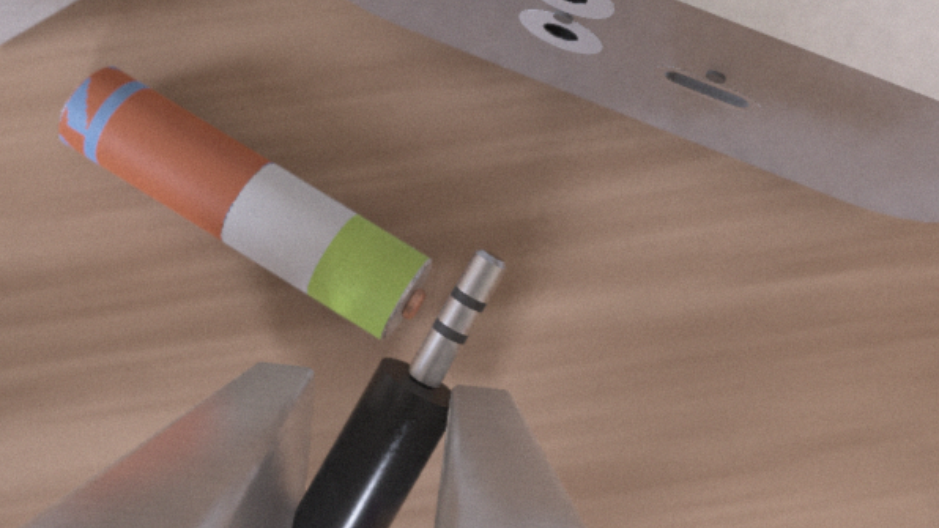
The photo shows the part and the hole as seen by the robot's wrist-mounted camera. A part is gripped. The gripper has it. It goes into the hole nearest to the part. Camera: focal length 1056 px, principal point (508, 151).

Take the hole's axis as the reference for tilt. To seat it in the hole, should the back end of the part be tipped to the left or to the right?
right

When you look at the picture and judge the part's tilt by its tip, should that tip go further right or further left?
The tip should go further left.

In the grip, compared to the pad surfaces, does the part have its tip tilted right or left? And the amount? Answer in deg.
23 degrees right

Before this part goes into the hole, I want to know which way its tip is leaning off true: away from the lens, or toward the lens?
Toward the lens

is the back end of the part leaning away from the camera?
yes

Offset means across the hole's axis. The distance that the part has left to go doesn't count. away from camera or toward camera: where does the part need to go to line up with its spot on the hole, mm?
away from camera, 1.8 mm

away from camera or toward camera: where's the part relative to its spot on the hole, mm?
toward camera, 1.8 mm
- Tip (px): (493, 255)
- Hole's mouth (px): (560, 32)
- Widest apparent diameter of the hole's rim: 38 px
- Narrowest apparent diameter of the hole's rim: 13 px
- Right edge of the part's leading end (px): (504, 261)
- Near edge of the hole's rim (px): (563, 26)
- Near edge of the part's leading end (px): (492, 256)
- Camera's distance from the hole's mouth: 10.8 cm
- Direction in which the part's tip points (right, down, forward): [0.50, -0.87, -0.04]
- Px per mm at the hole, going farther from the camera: 3.3
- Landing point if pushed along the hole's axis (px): (584, 35)
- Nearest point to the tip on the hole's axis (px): (470, 248)
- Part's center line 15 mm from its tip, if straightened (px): (431, 406)
